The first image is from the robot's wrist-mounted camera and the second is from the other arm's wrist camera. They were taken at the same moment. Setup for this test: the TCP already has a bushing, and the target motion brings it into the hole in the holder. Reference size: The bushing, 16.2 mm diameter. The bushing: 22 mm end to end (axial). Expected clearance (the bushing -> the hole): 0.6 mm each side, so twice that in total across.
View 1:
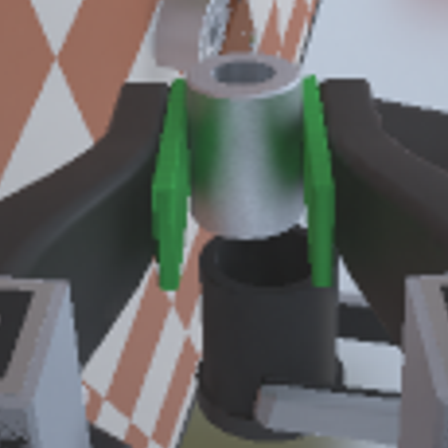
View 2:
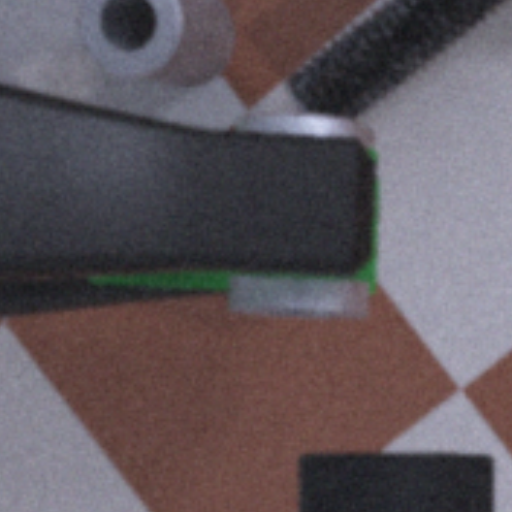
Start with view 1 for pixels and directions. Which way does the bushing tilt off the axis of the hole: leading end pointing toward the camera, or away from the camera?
toward

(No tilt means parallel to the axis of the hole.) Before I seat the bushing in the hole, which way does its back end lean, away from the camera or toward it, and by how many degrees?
Away from the camera, by 2 degrees.

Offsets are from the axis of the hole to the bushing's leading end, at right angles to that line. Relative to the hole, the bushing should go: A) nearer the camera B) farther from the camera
B

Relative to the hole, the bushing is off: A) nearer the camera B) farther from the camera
A

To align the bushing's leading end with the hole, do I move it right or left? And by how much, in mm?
3.1 mm right

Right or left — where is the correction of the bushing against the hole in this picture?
Right
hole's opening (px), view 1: [268, 256]
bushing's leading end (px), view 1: [247, 210]
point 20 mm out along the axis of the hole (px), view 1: [267, 150]
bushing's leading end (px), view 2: [298, 313]
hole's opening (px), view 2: [397, 454]
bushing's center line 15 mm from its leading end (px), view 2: [303, 185]
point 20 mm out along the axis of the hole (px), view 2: [398, 281]
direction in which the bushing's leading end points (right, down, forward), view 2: [-0.04, 1.00, -0.01]
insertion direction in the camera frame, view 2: [-0.01, 1.00, 0.00]
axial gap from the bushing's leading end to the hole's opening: 16.4 mm
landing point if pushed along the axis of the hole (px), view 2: [297, 453]
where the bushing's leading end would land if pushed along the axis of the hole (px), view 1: [249, 298]

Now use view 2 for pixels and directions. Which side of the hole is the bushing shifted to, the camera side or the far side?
The far side, 3.5 mm.

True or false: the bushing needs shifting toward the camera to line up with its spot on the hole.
True
